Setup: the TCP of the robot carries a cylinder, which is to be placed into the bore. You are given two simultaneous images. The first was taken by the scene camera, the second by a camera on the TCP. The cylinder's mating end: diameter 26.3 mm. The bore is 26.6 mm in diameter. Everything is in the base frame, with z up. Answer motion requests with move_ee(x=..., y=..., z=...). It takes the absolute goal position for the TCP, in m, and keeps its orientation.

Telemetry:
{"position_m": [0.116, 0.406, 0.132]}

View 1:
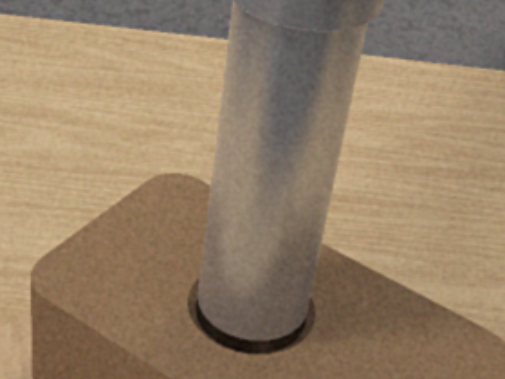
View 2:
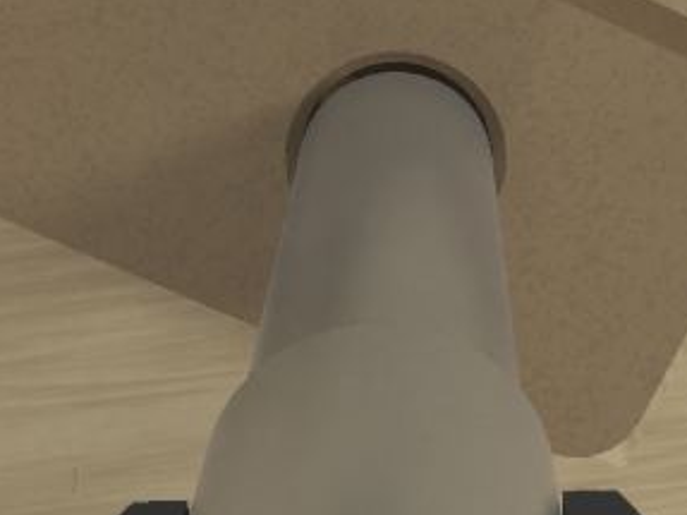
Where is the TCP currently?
[0.116, 0.406, 0.132]
